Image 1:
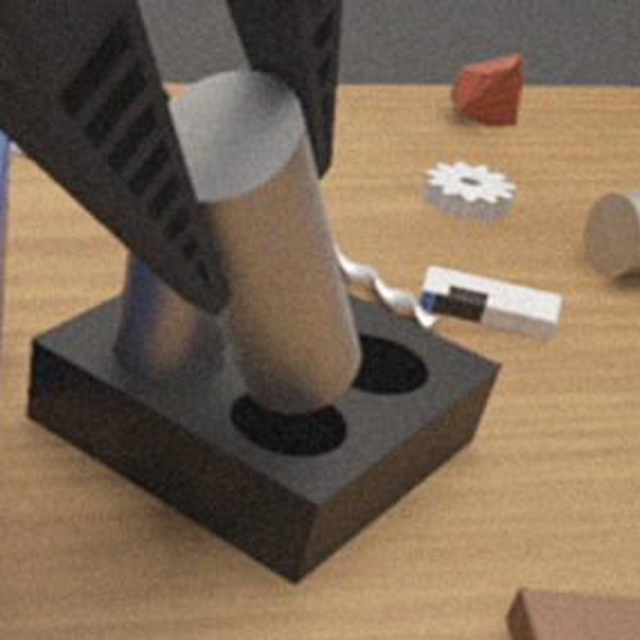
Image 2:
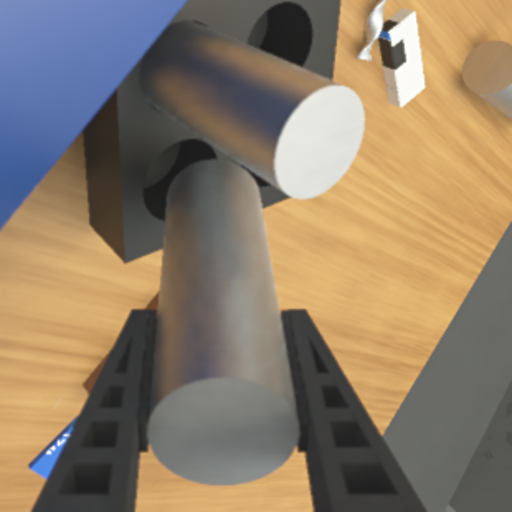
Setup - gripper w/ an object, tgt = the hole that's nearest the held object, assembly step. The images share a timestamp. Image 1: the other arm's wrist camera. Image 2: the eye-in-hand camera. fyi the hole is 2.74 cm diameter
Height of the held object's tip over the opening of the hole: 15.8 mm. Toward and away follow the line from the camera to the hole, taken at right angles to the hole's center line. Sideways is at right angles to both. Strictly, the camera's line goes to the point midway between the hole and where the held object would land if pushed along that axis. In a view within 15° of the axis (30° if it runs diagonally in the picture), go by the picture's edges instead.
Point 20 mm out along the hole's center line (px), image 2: (221, 211)
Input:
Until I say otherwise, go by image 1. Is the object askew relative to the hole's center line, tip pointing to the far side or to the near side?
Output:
Far side
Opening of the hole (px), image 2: (182, 180)
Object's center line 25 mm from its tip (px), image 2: (215, 254)
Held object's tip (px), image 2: (213, 200)
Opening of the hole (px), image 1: (289, 420)
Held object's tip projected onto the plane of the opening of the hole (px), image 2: (182, 177)
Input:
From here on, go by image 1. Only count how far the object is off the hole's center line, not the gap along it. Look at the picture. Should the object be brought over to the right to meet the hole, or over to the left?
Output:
right
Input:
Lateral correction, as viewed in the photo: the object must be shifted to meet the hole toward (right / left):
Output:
Right
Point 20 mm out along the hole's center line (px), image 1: (307, 347)
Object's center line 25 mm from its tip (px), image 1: (278, 300)
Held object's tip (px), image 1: (299, 360)
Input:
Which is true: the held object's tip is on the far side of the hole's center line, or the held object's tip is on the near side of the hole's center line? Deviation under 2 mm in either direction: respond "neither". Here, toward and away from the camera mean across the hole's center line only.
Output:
neither
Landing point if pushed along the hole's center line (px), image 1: (285, 417)
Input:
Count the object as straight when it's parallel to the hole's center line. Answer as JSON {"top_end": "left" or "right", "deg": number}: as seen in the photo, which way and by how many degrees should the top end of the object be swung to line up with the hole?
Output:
{"top_end": "right", "deg": 16}
